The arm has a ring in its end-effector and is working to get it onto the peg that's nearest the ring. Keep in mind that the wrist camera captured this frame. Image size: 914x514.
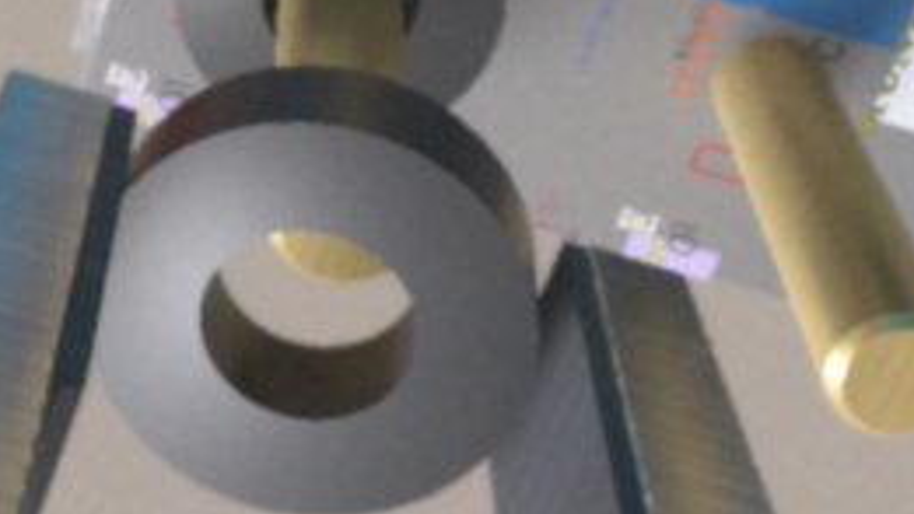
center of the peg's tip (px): [343, 226]
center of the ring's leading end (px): [318, 256]
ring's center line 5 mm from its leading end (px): [312, 296]
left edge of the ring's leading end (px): [107, 244]
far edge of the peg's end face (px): [343, 280]
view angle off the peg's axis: 34°
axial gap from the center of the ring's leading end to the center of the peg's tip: 4.5 mm
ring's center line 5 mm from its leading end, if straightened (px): [318, 298]
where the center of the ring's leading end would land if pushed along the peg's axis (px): [319, 222]
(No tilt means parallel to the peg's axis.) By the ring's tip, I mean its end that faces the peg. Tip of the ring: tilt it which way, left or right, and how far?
5° to the left
